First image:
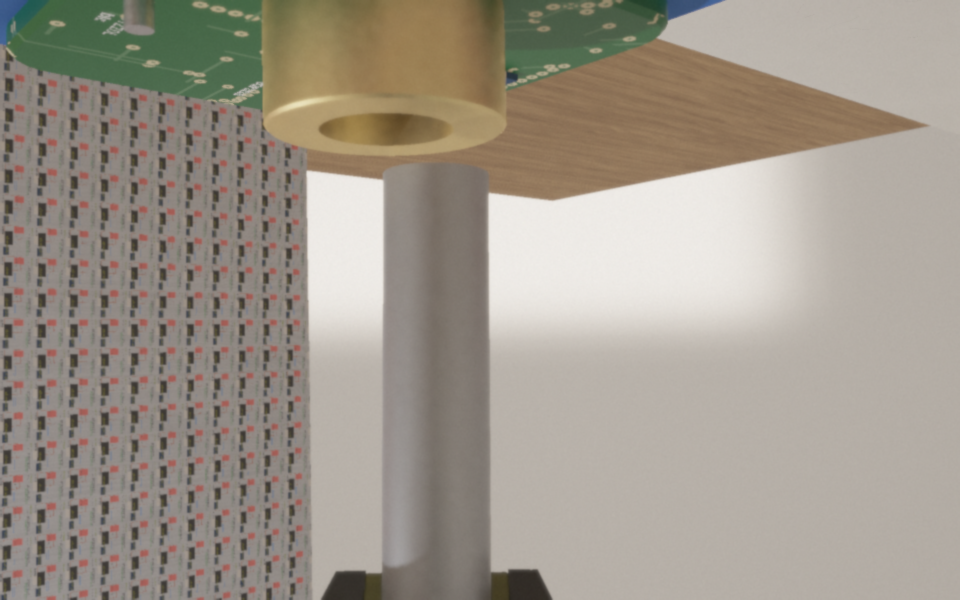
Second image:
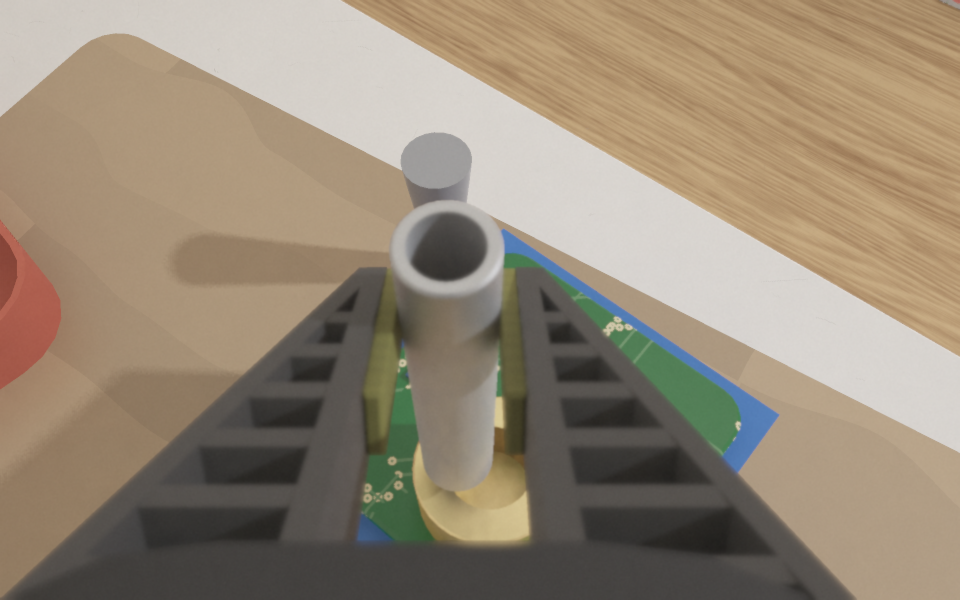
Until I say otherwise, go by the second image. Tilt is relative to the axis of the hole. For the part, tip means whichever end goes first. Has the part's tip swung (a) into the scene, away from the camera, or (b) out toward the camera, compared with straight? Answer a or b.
a
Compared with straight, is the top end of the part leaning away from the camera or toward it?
Toward
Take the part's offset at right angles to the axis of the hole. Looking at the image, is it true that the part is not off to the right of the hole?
Yes
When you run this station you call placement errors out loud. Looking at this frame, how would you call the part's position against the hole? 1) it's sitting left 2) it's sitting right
1
